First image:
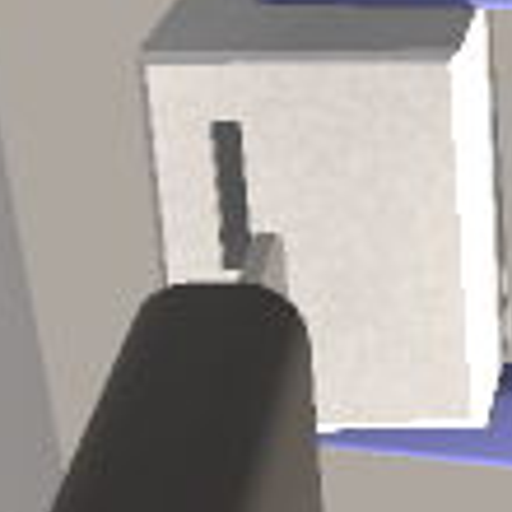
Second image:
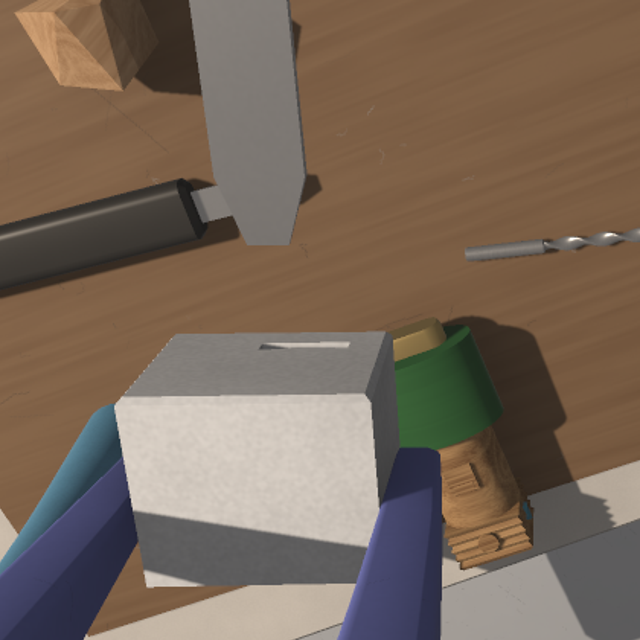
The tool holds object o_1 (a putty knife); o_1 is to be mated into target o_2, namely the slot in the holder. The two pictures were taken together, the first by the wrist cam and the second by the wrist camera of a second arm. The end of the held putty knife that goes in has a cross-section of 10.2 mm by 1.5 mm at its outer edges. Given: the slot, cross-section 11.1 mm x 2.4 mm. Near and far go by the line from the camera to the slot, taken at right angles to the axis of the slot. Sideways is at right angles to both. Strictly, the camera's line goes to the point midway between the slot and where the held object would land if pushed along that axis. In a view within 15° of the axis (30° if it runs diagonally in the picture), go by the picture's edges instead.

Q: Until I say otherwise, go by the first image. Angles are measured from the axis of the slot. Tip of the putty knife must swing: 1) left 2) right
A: 2
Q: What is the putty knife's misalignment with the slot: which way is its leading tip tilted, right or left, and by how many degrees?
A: Left, 2 degrees
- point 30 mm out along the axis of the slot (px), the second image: (279,99)
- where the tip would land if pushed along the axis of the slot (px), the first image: (308,218)
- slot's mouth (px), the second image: (304,345)
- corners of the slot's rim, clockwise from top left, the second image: (262,343), (350,342), (347,348), (258,349)
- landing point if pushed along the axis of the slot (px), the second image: (281,361)
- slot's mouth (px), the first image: (230,195)
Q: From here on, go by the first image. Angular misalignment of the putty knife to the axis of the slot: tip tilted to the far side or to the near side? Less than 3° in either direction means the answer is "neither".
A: neither
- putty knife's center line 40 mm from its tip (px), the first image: (221,459)
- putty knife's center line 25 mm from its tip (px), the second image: (241,15)
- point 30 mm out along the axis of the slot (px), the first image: (161,314)
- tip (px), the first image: (281,274)
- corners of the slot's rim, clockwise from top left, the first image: (207,120), (240,120), (253,268), (221,269)
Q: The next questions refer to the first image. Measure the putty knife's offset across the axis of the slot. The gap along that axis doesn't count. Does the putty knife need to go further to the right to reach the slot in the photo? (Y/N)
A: N
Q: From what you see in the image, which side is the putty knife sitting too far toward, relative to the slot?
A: The right
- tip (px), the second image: (268,244)
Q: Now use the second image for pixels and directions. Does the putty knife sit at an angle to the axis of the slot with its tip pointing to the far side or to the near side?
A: far side
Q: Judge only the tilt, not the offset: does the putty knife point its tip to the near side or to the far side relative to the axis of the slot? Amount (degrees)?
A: far side, 3°
